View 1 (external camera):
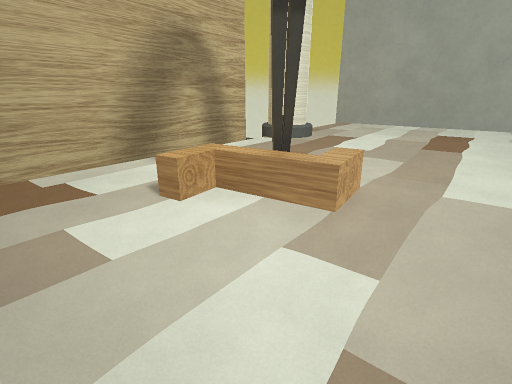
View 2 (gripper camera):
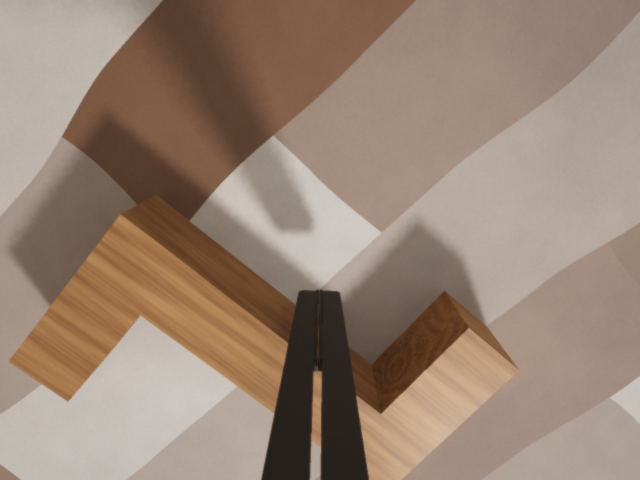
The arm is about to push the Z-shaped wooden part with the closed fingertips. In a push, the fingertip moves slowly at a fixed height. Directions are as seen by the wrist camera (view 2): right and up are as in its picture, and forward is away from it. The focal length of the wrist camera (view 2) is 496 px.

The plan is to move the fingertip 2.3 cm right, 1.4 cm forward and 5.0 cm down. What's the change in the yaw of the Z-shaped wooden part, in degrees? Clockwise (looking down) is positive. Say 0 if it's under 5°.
16

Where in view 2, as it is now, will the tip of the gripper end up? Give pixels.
[387, 438]

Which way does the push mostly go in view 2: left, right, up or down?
down
